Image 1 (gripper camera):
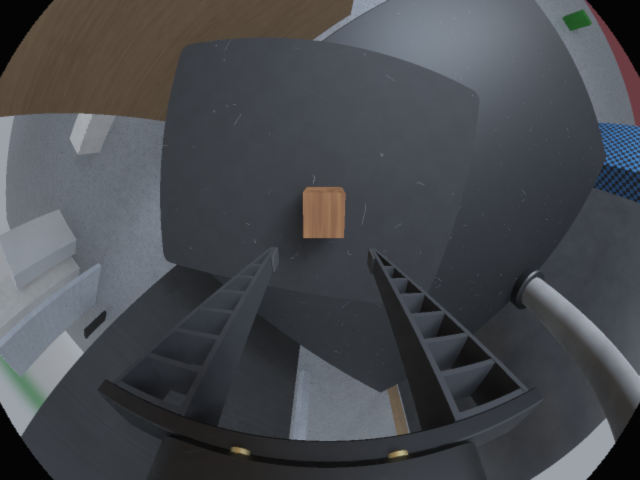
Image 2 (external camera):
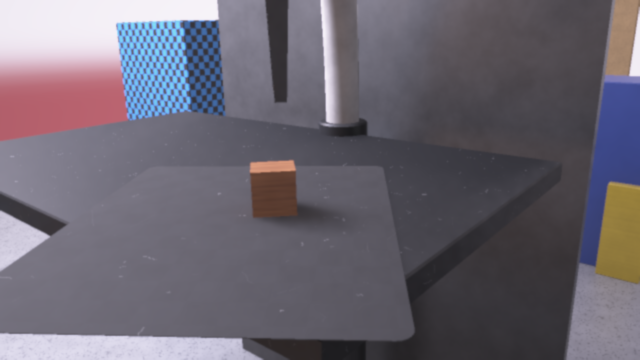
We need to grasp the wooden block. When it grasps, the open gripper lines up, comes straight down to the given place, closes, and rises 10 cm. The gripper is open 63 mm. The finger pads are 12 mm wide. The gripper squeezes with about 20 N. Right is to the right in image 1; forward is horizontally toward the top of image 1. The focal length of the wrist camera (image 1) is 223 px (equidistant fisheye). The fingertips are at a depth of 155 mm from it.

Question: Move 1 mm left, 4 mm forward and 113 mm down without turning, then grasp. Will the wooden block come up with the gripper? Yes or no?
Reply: Yes
